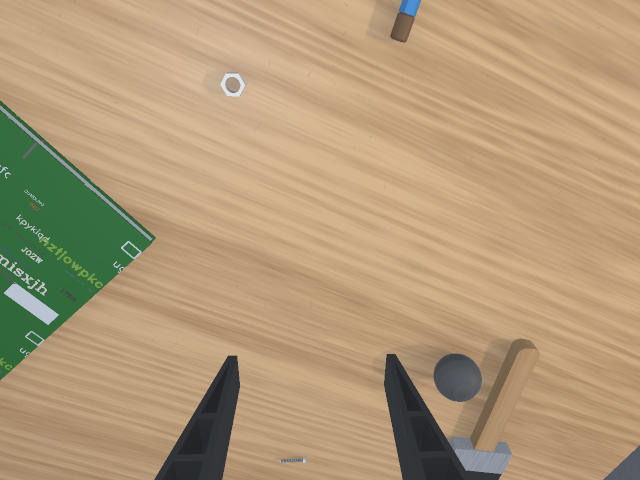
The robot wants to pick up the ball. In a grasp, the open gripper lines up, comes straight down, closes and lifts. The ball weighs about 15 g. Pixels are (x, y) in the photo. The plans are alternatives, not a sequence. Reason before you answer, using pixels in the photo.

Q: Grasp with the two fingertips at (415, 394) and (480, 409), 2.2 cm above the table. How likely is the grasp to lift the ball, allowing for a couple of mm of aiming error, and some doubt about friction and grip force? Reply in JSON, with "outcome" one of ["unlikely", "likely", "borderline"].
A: Way in: clear.
The fingers overlap it by 0.6 cm from their tips.
They only catch its edge, so the first finger pushes it aside.
Answer: {"outcome": "unlikely"}

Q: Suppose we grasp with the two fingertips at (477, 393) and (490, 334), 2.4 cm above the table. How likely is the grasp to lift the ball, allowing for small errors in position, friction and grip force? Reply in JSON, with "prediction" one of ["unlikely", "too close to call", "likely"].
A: Way in: a finger hits the ball at (470, 398).
Answer: {"prediction": "unlikely"}

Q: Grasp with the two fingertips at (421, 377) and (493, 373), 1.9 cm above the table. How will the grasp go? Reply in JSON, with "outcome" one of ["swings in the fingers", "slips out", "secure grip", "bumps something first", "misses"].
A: Way in: clear.
The fingers overlap it by 1.7 cm from their tips.
Width at the pads: 3.5 cm
Once gripped, the pads press on it head-on.
Weight: about 15 g
Center of mass: (457, 377), 0.3 cm horizontally from the middle of where it's gripped
The pads can hold that.
Answer: {"outcome": "secure grip"}
